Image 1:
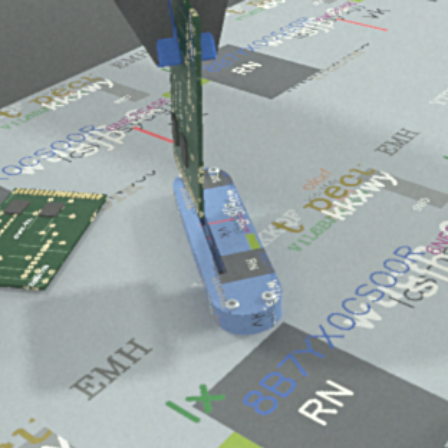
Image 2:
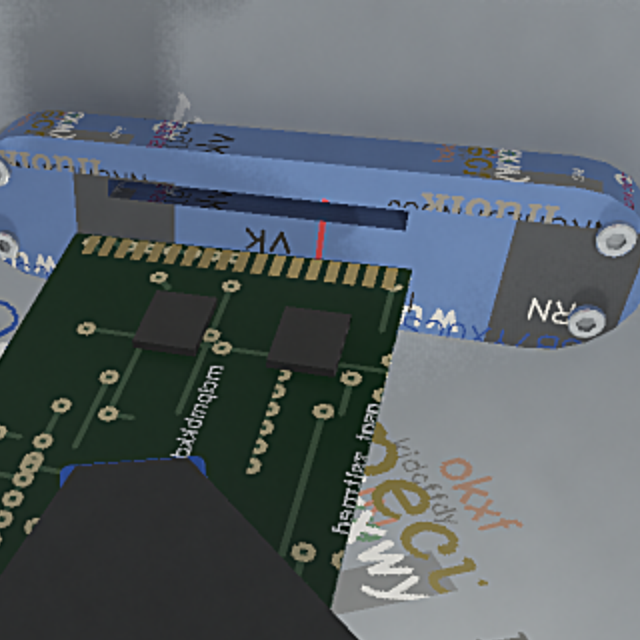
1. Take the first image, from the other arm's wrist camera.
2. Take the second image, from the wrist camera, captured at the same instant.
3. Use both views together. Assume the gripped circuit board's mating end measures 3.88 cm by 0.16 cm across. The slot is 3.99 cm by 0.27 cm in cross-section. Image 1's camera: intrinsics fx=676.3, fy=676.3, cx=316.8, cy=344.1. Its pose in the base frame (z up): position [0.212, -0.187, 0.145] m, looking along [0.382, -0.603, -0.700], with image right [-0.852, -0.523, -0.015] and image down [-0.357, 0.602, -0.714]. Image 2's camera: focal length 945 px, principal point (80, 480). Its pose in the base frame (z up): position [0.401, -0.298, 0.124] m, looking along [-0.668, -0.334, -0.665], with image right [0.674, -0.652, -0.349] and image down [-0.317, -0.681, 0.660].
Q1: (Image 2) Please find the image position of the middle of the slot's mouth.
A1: (250, 203)
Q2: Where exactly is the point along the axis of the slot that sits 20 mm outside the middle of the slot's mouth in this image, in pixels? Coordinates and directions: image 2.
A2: (211, 282)
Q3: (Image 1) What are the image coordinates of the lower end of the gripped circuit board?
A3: (188, 186)
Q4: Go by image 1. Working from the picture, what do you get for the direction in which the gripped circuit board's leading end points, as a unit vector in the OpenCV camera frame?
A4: [-0.10, 0.73, 0.68]
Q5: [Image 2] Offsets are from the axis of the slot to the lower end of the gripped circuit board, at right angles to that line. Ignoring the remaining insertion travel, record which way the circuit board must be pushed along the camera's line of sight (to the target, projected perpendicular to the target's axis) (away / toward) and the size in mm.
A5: Away, 4.8 mm
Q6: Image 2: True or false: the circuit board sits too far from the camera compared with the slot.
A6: False
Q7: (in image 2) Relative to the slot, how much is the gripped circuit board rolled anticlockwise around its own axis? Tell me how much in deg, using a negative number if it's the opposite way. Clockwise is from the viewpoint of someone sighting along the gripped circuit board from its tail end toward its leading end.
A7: +2
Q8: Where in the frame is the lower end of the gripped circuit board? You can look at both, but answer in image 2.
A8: (234, 254)
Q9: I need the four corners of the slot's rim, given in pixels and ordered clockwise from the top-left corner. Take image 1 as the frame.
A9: (195, 209), (202, 208), (227, 272), (219, 274)
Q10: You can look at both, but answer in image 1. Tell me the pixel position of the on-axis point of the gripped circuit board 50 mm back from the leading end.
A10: (182, 24)
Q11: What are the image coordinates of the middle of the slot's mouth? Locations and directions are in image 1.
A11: (210, 239)
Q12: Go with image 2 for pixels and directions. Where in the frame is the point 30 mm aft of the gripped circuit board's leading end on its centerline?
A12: (154, 442)
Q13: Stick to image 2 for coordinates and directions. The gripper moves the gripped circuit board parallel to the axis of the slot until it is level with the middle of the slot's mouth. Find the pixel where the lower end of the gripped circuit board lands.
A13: (272, 175)
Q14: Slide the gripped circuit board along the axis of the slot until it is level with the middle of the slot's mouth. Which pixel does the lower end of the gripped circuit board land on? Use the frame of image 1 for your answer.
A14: (196, 237)
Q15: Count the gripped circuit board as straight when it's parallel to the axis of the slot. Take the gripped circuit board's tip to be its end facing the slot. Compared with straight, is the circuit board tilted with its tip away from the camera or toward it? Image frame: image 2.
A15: It's tilted with its tip toward the camera.
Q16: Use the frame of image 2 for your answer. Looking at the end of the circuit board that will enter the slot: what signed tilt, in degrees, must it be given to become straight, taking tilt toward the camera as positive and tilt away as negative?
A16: -6°
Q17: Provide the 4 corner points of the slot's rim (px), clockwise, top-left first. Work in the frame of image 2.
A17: (107, 178), (409, 211), (405, 230), (108, 197)
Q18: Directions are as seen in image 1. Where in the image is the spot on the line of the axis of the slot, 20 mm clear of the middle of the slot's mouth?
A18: (202, 188)
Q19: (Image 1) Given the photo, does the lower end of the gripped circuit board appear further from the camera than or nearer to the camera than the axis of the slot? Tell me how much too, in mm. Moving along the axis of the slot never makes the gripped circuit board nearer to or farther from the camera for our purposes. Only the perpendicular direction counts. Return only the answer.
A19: Further, 2.1 mm
